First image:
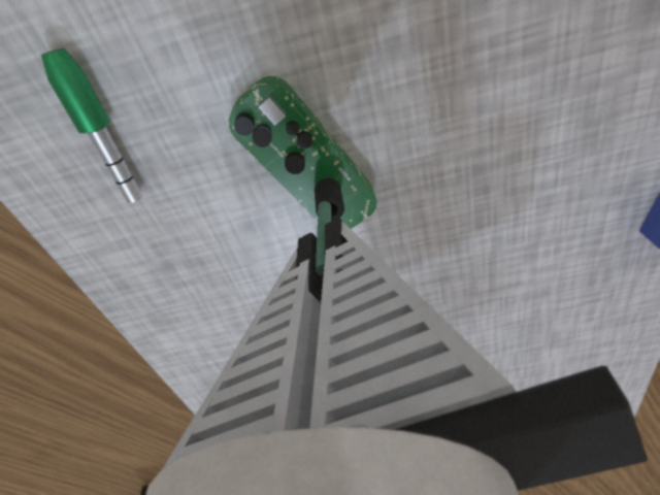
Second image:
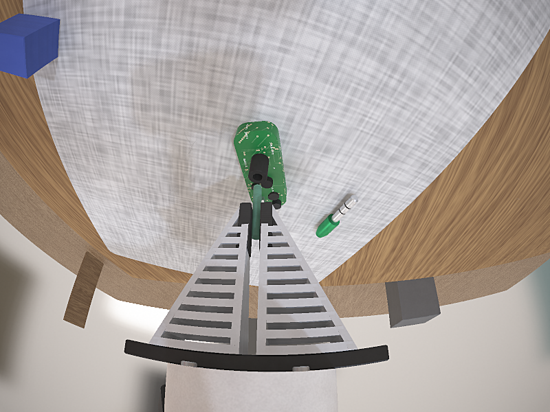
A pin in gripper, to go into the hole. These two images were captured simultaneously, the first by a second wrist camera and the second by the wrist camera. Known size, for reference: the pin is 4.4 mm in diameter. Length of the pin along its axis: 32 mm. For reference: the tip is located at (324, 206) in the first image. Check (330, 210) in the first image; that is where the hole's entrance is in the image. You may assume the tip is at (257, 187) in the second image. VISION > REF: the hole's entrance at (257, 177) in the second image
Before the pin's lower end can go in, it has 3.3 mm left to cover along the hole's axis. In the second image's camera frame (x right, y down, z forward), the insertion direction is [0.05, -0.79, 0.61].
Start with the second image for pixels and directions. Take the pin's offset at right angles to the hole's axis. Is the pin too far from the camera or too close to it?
Too far from the camera, by 4.1 mm.

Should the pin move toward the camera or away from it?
toward

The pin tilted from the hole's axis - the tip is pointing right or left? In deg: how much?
left, 4°

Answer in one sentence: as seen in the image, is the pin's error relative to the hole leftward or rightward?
Its error is rightward.

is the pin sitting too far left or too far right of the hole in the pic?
too far right
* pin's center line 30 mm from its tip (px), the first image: (323, 266)
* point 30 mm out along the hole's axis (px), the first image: (337, 264)
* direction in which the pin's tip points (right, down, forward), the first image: [0.00, -0.64, 0.76]
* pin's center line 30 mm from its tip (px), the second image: (256, 234)
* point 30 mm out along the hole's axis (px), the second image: (251, 223)
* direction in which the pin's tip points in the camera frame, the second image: [-0.02, -0.79, 0.61]
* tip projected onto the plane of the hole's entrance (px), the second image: (258, 182)
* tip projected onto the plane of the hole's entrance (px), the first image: (323, 201)
